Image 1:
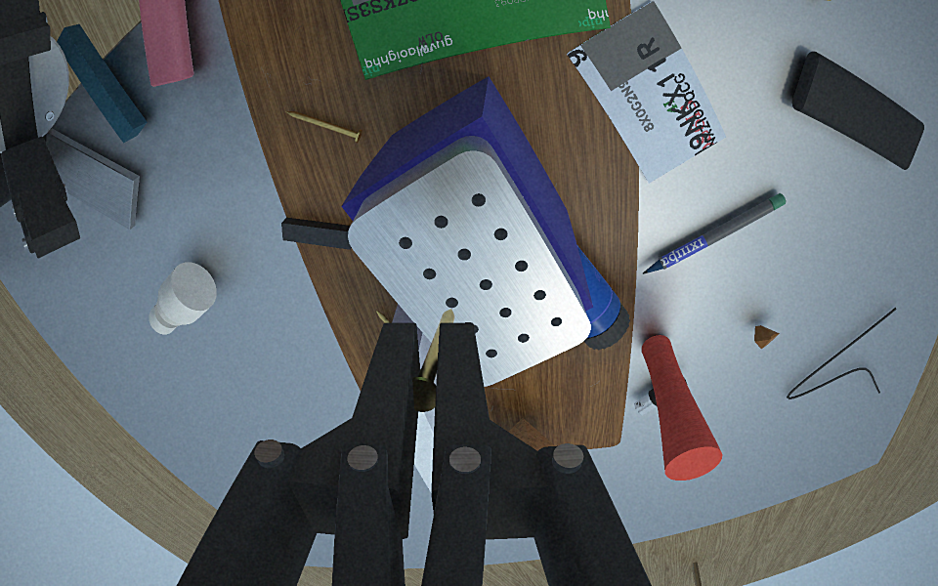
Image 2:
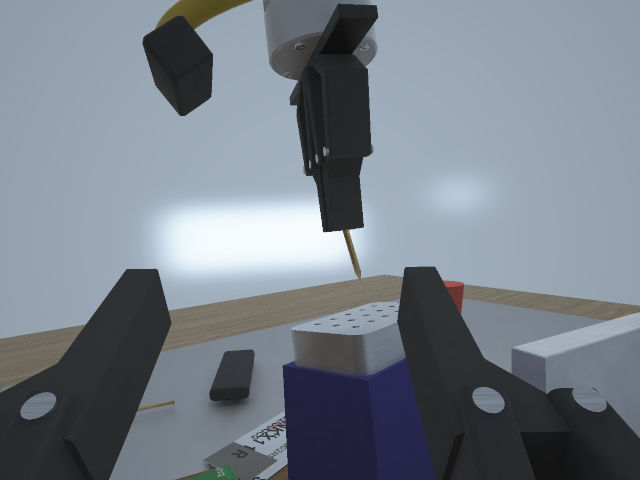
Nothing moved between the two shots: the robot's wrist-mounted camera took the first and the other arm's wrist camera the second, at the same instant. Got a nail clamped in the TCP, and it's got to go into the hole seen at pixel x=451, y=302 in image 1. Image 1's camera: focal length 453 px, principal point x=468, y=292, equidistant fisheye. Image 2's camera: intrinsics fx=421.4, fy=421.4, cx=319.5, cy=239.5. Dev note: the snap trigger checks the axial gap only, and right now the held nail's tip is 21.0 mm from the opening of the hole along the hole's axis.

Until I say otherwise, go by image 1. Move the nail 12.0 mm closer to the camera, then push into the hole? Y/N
No. That move goes the wrong way. Swing the nail's back end 7 degrees right and 12 degrees farther from the camera, pivoting on its tip. Move the nail 12.0 mm farther from the camera. Then slide it straight in.
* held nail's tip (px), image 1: x=451, y=309
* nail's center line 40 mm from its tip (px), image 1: x=424, y=383
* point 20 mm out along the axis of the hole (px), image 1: x=450, y=340
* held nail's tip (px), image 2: x=360, y=281
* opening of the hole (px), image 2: x=385, y=316
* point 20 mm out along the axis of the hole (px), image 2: x=381, y=280
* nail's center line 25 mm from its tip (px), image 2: x=347, y=238
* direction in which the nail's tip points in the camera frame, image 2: [0.29, 0.94, 0.17]
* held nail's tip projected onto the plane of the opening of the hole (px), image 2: x=365, y=319
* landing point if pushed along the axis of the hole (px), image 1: x=452, y=272

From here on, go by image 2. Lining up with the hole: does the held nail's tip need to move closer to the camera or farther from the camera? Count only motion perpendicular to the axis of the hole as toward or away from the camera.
farther
